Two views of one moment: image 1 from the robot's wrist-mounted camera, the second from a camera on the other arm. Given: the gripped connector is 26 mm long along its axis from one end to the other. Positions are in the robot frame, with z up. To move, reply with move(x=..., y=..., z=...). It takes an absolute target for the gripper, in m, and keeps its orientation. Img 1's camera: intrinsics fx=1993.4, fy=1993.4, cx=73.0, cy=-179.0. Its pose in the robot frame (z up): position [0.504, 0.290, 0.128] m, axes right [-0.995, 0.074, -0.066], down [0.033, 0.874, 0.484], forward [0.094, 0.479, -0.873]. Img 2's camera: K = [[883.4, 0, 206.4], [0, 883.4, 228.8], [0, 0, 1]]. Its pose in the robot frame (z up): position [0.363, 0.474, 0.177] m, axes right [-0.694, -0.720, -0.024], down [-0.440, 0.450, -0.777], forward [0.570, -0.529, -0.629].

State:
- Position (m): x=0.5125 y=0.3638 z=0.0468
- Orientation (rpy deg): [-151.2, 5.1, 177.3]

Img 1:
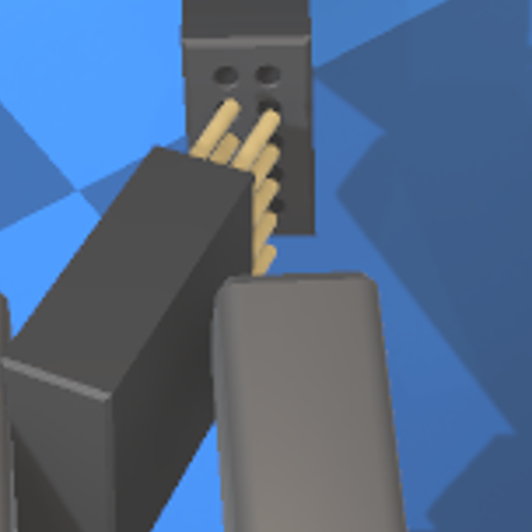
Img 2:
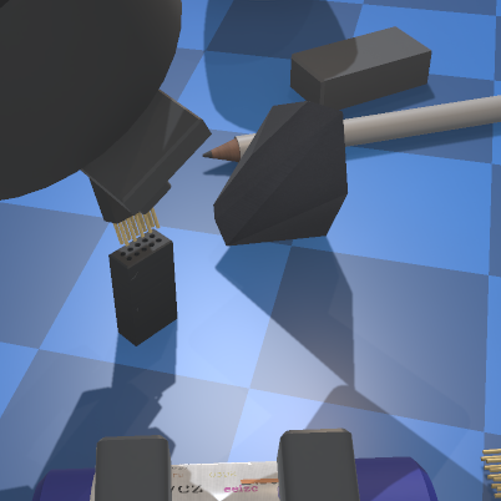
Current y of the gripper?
0.3638 m
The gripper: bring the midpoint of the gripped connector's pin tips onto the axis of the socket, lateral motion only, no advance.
move(x=0.5125, y=0.3640, z=0.0468)
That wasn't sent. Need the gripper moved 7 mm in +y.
move(x=0.5125, y=0.3708, z=0.0468)
